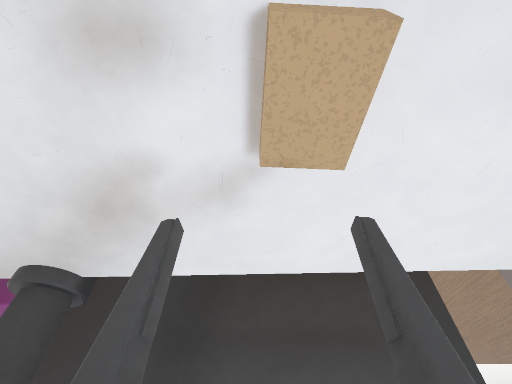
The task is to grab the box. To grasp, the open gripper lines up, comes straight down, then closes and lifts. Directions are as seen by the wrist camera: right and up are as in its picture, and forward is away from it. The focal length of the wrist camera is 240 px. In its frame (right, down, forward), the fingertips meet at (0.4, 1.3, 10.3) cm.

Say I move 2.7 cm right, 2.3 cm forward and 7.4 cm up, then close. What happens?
It's held firmly, and lifts cleanly.

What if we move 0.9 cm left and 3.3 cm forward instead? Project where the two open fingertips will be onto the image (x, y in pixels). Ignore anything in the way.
(183, 216) and (312, 214)

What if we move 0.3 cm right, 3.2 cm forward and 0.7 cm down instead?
(204, 229) and (334, 228)

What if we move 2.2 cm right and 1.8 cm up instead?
(232, 183) and (404, 180)

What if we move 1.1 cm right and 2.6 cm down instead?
(206, 284) and (378, 284)
